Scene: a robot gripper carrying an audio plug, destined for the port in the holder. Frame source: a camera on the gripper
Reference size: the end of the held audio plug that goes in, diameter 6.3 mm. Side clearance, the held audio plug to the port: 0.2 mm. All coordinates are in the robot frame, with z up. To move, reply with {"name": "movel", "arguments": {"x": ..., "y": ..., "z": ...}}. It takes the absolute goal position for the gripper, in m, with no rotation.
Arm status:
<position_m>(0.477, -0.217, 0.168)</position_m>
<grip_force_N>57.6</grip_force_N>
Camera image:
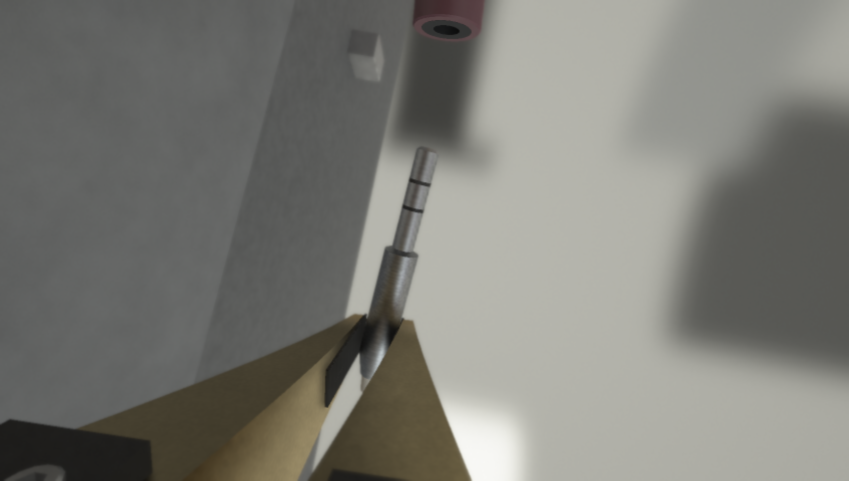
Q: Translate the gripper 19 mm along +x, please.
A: {"name": "movel", "arguments": {"x": 0.496, "y": -0.217, "z": 0.168}}
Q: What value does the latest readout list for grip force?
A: 57.6 N
